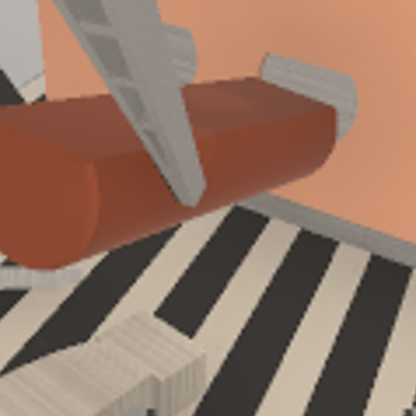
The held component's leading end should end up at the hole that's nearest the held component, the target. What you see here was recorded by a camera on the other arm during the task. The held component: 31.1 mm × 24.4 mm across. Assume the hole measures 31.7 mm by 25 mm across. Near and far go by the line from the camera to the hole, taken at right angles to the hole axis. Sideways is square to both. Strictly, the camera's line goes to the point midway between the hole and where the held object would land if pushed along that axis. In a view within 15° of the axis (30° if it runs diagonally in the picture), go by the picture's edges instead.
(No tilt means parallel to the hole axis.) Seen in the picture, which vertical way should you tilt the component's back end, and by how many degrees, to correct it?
Down, 11°
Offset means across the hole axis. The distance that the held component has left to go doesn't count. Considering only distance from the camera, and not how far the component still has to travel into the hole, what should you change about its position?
Move it closer to the camera
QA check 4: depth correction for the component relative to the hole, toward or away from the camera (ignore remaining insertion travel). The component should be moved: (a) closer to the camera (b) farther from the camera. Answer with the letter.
a
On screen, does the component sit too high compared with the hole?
No
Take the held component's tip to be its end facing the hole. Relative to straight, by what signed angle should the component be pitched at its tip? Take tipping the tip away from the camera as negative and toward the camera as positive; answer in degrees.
+10°
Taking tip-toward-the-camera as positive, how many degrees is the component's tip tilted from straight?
-10 degrees
